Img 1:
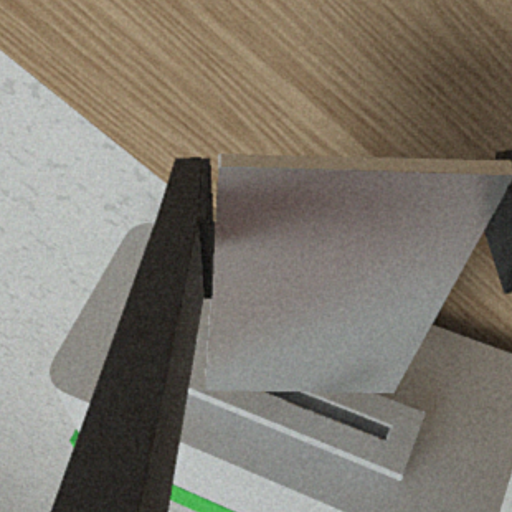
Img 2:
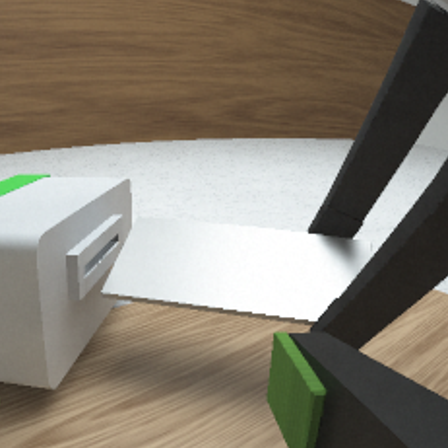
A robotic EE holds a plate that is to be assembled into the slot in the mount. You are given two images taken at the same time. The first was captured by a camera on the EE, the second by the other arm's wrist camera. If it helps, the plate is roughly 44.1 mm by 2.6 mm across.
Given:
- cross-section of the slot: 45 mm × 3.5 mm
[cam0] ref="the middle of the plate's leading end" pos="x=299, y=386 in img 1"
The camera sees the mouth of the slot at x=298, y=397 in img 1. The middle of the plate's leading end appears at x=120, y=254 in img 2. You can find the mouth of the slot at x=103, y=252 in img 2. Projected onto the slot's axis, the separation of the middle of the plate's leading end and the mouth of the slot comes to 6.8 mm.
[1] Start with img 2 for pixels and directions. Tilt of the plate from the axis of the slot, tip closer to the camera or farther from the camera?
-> farther
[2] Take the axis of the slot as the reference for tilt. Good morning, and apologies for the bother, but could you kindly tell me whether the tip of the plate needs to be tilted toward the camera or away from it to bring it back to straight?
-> Toward
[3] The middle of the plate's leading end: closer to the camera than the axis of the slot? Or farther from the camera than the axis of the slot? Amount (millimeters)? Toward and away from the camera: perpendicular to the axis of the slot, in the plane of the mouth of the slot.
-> 0.0 mm
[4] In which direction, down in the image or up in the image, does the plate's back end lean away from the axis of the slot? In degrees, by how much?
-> 2.3° down
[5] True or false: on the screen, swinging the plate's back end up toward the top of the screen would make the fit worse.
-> False
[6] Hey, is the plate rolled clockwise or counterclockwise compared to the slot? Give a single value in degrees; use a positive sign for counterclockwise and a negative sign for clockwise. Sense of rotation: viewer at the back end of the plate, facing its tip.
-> +24.3
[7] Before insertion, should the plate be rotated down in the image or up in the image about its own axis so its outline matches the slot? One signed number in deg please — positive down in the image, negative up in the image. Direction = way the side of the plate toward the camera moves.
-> -24.3
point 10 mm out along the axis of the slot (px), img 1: x=299, y=381
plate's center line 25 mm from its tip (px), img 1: x=312, y=344
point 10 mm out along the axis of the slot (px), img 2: x=128, y=254
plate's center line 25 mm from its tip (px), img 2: x=184, y=260
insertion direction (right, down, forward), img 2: [-0.97, -0.09, 0.22]
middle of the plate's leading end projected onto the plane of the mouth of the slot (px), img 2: x=103, y=253
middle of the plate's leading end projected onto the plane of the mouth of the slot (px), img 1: x=299, y=397
